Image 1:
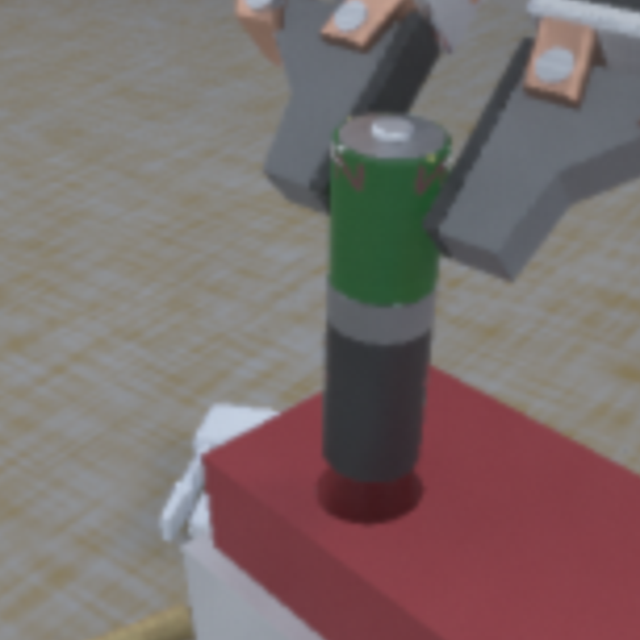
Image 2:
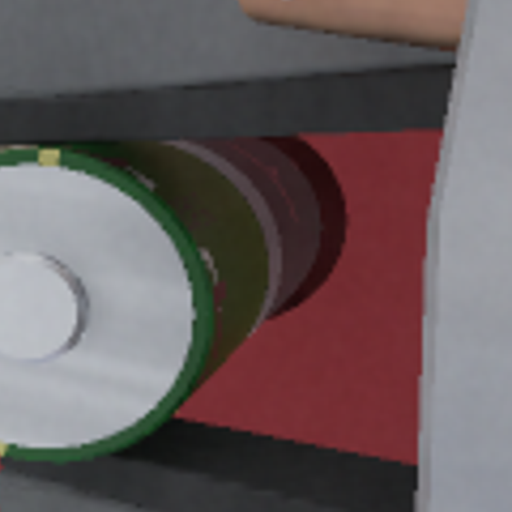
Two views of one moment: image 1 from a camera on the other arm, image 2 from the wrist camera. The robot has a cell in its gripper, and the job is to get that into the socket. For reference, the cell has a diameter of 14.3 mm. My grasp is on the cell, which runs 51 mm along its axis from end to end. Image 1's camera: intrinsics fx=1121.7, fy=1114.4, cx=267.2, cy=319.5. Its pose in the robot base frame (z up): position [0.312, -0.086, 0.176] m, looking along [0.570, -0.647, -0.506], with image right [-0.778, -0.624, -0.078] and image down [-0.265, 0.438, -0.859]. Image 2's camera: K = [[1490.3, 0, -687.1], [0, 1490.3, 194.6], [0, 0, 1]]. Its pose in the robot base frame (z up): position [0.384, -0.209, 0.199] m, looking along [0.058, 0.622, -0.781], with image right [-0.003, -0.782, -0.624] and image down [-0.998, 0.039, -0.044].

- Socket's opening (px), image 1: [368, 488]
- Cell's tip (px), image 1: [370, 451]
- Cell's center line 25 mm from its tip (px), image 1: [380, 308]
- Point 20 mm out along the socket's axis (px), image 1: [364, 377]
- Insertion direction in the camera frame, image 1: [0.08, 0.86, 0.51]
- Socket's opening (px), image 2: [217, 219]
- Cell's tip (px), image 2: [201, 225]
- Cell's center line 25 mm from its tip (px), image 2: [134, 256]
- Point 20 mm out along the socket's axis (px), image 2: [171, 210]
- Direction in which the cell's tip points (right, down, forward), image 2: [0.62, -0.06, 0.78]
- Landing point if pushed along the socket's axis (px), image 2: [216, 228]
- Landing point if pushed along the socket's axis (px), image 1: [372, 490]
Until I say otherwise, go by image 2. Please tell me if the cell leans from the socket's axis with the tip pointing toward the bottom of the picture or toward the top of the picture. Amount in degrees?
5.8° up
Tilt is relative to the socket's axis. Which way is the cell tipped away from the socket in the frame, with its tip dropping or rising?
rising
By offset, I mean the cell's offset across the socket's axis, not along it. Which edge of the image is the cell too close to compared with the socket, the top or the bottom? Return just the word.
bottom
